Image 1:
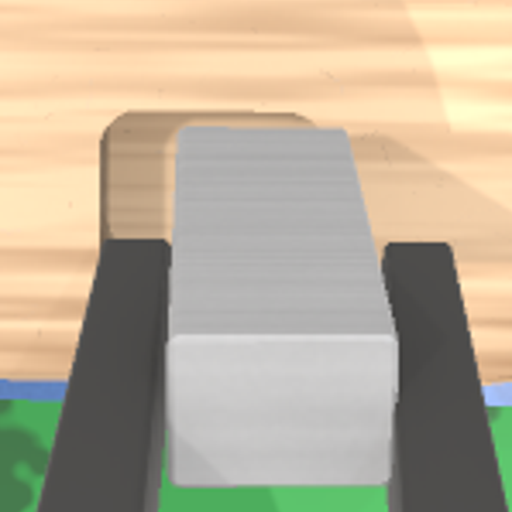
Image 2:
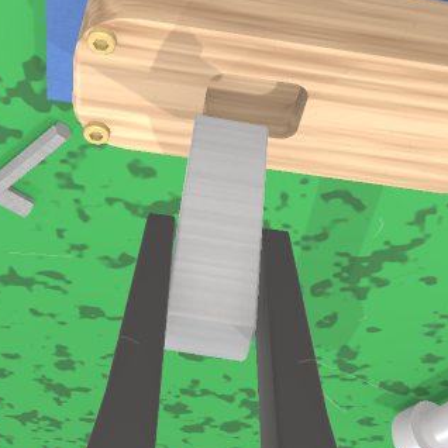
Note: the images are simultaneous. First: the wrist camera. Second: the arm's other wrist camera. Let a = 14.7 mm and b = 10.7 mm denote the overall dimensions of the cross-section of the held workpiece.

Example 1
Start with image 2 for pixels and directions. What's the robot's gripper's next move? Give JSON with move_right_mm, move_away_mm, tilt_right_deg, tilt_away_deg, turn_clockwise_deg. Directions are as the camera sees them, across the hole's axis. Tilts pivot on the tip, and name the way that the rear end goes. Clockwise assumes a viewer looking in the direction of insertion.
{"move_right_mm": 4.9, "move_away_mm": -2.5, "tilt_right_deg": 2, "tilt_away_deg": 5, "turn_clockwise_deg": 0}
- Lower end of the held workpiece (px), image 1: (262, 185)
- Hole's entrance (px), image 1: (212, 199)
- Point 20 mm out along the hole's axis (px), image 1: (203, 259)
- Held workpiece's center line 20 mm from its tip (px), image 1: (269, 264)
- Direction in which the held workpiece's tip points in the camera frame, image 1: [-0.05, -0.28, 0.96]
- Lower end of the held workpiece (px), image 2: (228, 138)
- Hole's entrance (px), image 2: (253, 107)
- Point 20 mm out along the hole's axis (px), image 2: (251, 181)
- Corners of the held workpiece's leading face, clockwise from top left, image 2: (195, 113), (269, 125), (259, 163), (189, 151)
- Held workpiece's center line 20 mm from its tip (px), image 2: (220, 211)
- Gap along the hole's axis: 6.9 mm
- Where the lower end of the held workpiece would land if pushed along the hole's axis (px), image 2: (229, 114)
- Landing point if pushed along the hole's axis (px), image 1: (262, 167)
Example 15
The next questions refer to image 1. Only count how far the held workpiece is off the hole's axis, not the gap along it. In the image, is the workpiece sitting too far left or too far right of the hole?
Right
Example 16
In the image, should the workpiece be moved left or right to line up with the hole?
Left
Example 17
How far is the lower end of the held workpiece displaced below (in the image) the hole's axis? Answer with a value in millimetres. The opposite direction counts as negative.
-3.0
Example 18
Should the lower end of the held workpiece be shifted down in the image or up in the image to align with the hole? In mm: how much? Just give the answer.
3.0 mm down
